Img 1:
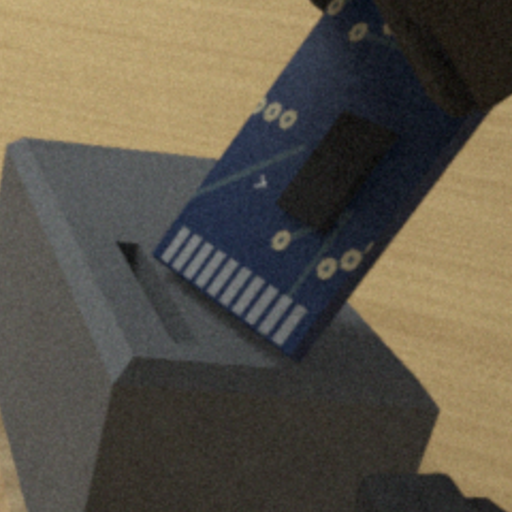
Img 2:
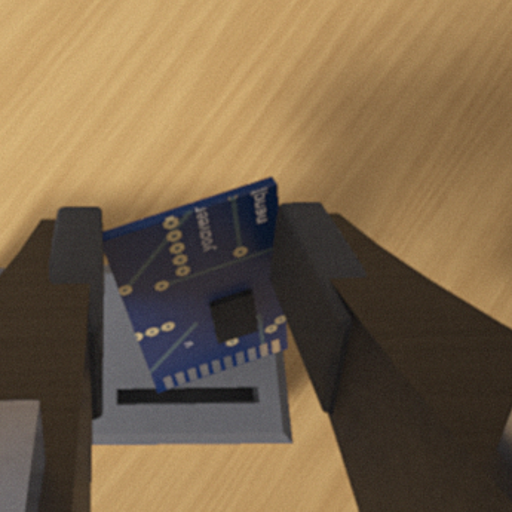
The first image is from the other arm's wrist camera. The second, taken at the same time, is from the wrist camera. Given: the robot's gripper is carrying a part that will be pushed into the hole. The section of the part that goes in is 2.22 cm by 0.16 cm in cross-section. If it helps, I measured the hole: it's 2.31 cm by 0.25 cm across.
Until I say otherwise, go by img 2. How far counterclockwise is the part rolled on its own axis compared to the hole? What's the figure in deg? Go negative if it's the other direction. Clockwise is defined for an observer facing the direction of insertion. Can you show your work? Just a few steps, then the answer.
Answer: Across its tip, its midline runs from (156, 388) to (285, 345)
Matched to the hole, that would run from (154, 370) to (291, 362)
So it's rolled about 16° counterclockwise
Final answer: 16
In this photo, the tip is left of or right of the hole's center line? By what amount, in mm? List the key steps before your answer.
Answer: Tip at (221, 366), hole at (187, 395)
Gap along the axis ≈ 1.3 mm
Pushed straight in, it lands at (220, 366)
Its miss has a component of 34.9 px right
Scale that way ≈ 6.15 px/mm
Offset = 34.9 / 6.15 = 5.7 mm
Final answer: right, 5.7 mm
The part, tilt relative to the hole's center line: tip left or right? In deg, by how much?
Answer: right, 9 deg
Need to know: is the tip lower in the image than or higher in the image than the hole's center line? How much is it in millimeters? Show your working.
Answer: Tip at (221, 366), hole at (187, 395)
Gap along the axis ≈ 1.3 mm
Pushed straight in, it lands at (220, 366)
Its miss has a component of 29.0 px up in the image
Scale that way ≈ 6.6 px/mm
Offset = 29.0 / 6.6 = 4.4 mm
Final answer: higher, 4.4 mm
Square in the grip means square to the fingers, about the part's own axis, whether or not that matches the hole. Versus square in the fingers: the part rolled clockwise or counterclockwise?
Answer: counterclockwise
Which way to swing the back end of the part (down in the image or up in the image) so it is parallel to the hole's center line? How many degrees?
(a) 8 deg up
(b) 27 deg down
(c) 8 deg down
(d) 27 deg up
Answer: b
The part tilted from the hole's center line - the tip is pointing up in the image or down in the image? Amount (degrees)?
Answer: down, 27 deg
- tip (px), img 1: (218, 305)
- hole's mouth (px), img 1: (154, 288)
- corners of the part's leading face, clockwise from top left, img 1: (150, 254), (160, 261), (299, 364), (287, 357)
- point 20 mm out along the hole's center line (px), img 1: (203, 77)
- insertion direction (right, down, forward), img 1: [-0.15, 0.88, 0.45]
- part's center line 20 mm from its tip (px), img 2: (206, 296)
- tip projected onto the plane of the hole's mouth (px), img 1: (215, 318)
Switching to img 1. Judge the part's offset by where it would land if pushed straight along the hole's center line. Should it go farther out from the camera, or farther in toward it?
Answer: Farther out from the camera, 3.8 mm.
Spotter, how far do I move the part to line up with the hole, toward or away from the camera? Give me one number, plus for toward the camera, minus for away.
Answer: -3.8 mm
